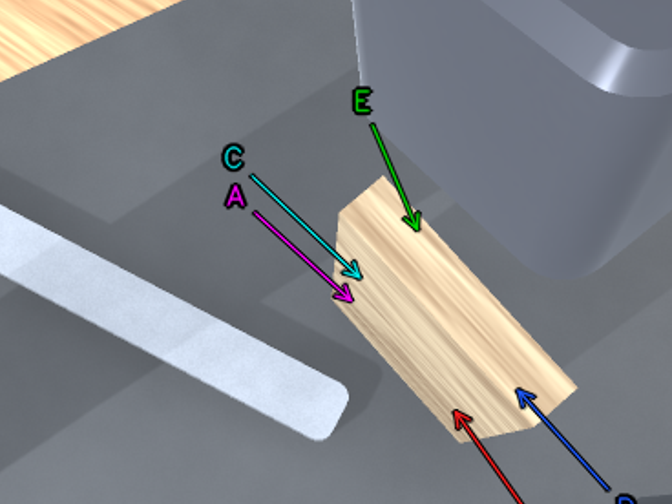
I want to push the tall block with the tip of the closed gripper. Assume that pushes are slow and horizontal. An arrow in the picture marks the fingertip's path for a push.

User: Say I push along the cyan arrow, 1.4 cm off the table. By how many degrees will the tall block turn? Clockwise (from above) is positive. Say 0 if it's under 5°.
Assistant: 0
